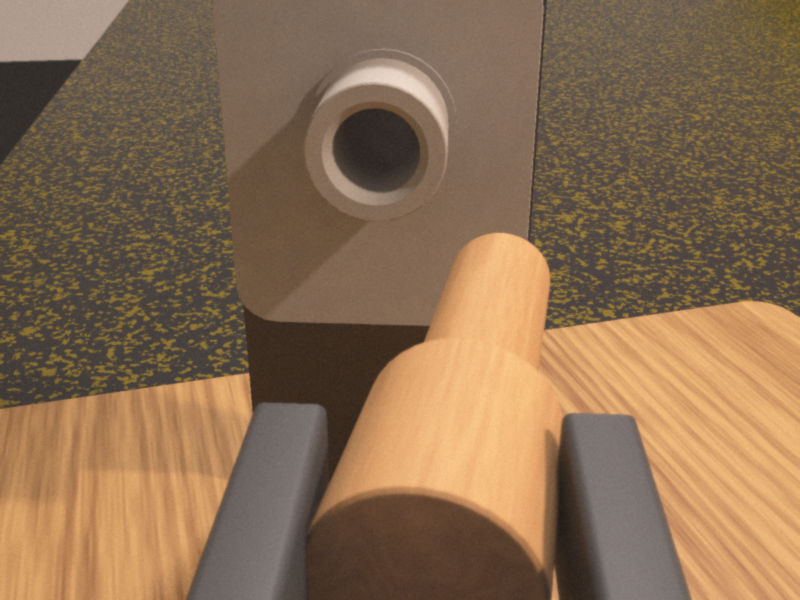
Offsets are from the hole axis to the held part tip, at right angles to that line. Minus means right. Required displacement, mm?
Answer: 28 mm

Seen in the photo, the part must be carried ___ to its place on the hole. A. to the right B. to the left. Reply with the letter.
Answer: B

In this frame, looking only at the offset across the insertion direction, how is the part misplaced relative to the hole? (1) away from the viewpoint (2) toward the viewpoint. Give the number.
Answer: 1

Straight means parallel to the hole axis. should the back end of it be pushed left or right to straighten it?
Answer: right

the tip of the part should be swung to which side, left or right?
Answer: left
